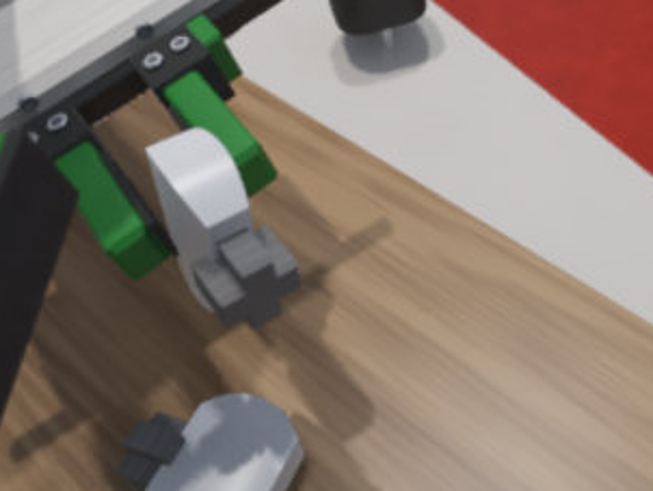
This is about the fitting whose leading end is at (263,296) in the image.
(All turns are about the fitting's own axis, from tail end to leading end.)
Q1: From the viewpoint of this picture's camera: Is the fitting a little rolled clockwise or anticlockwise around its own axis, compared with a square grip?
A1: Clockwise
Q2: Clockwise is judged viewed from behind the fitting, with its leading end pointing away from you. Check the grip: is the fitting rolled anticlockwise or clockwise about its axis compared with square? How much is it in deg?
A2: 16.7 degrees anticlockwise
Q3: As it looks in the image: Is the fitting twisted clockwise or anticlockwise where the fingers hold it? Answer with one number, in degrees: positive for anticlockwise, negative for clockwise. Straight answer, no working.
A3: -16.7
